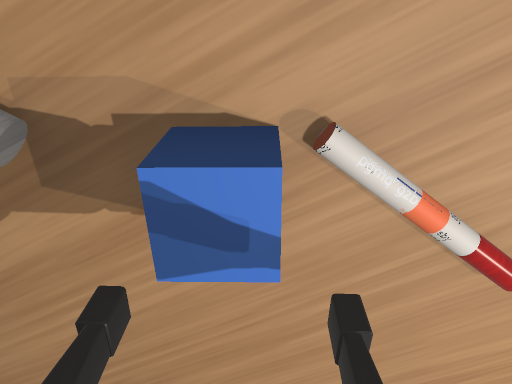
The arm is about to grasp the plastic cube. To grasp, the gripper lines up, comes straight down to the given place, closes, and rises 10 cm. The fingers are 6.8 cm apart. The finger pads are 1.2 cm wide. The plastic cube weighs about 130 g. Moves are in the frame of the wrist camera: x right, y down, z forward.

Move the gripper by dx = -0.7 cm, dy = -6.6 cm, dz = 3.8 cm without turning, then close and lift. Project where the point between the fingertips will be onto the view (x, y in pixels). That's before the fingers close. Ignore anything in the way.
[218, 129]

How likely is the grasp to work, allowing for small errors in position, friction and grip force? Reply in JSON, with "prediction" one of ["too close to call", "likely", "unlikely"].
{"prediction": "too close to call"}
